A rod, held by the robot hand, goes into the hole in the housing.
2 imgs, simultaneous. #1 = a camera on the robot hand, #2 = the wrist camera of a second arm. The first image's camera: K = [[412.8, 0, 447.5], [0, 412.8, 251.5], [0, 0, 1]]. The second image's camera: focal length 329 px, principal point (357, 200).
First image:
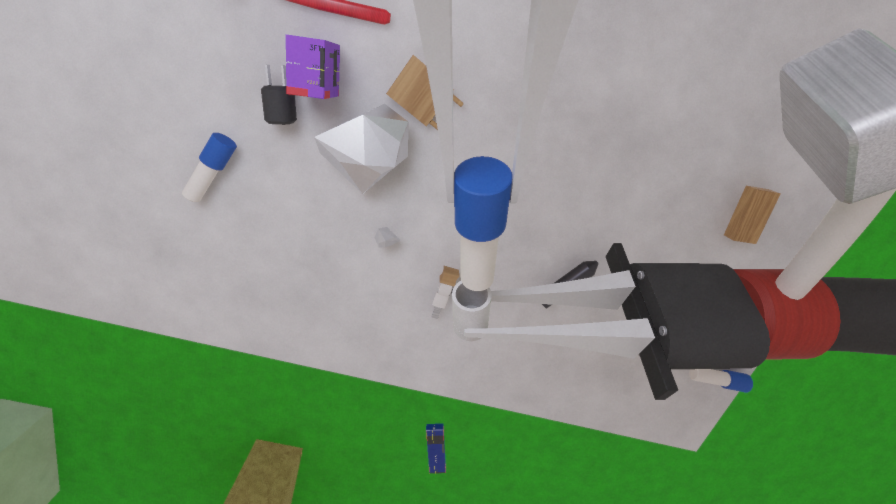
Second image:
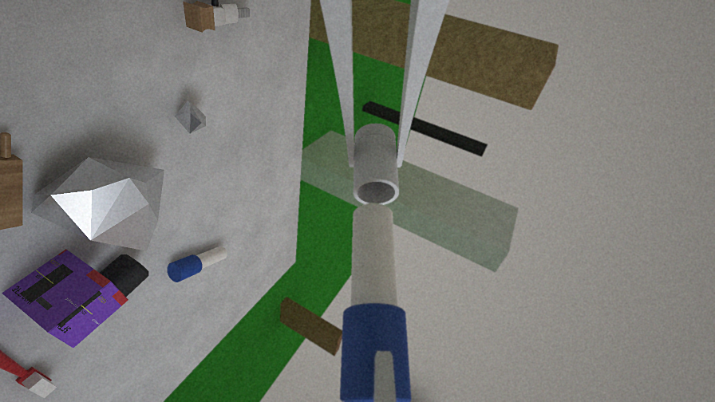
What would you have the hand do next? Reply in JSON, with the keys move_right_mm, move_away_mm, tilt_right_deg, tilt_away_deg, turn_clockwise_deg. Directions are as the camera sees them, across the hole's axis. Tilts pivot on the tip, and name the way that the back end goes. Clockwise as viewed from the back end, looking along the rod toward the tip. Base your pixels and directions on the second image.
{"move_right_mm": 1.5, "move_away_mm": 2.6, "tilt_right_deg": 0, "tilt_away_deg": 0, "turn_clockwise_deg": 0}
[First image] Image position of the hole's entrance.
(471, 294)
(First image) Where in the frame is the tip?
(477, 278)
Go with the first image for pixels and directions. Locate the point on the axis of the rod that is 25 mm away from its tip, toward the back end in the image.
(479, 245)
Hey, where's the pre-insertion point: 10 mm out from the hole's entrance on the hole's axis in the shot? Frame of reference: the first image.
(472, 282)
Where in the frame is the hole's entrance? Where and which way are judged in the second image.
(376, 193)
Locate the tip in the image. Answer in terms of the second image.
(372, 212)
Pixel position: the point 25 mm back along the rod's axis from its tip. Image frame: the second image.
(373, 270)
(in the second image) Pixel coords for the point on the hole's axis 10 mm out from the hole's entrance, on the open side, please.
(376, 213)
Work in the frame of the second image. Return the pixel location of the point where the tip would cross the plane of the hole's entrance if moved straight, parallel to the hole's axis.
(372, 189)
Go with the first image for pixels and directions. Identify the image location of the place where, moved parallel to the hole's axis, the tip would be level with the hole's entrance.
(476, 291)
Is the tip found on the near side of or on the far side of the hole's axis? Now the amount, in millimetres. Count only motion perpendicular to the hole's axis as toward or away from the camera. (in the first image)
1.9 mm to the far side
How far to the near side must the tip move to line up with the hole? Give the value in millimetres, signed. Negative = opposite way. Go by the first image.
1.9
